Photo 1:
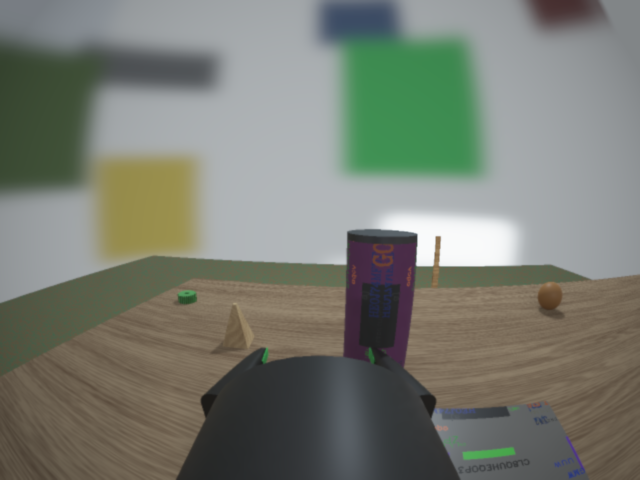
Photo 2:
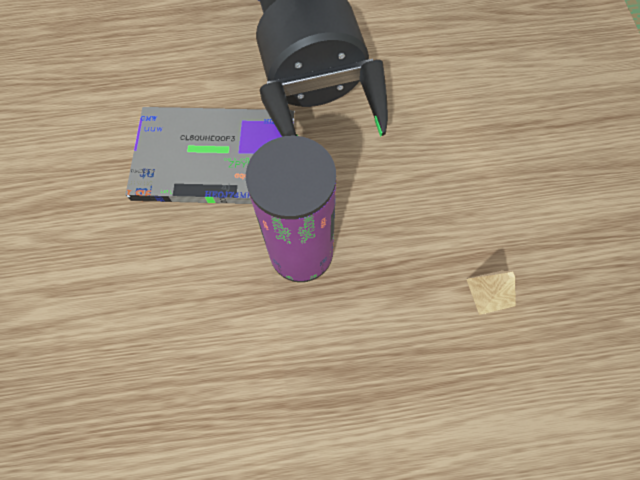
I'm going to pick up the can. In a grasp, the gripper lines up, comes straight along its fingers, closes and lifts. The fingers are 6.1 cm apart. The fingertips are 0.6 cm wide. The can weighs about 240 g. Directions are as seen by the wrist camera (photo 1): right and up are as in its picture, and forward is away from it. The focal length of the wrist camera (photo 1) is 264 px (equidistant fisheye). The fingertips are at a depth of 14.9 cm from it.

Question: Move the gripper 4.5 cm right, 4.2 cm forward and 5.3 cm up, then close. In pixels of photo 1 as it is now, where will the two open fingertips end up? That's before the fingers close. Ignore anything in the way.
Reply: [339, 259] and [419, 258]

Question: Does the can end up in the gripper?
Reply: Yes.
